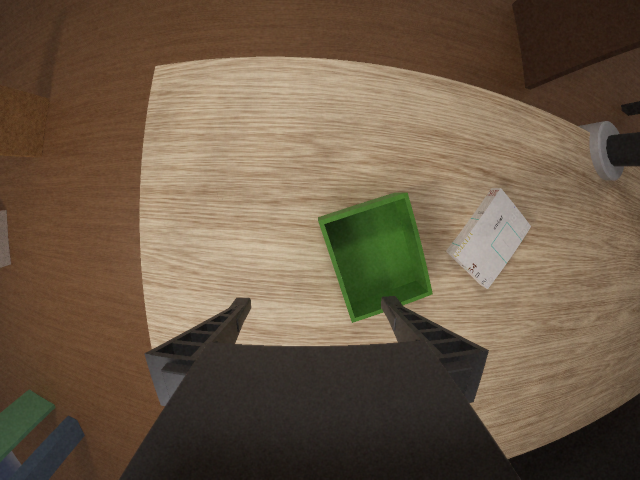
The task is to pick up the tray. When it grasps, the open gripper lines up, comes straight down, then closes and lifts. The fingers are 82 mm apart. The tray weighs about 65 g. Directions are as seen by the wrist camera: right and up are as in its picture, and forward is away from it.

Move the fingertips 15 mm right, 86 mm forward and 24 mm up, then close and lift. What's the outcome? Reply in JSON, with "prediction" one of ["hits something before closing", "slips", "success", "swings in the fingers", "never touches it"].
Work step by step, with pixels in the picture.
Open fingertips: (288, 257) and (377, 256)
Their height above the table: 20 mm
Way in: clear.
The fingers overlap it by 18 mm from their tips.
Width at the pads: 5 mm
Once gripped, the pads press on it head-on.
Weight: about 65 g
Center of mass: (374, 254), 40 mm horizontally from the middle of where it's gripped
The pads can hold that.
Answer: {"prediction": "success"}

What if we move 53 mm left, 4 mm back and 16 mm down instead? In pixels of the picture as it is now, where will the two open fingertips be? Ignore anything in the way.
(176, 323) and (296, 329)

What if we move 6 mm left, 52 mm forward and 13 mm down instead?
(259, 305) and (359, 304)

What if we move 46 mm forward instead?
(264, 290) and (368, 289)

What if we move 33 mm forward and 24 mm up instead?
(260, 261) and (372, 260)

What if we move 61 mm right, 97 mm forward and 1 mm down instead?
(338, 283) and (419, 280)

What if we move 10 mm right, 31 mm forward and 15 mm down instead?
(274, 314) and (384, 312)

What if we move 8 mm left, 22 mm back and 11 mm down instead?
(229, 329) and (375, 329)

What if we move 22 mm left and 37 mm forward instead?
(235, 292) and (342, 292)
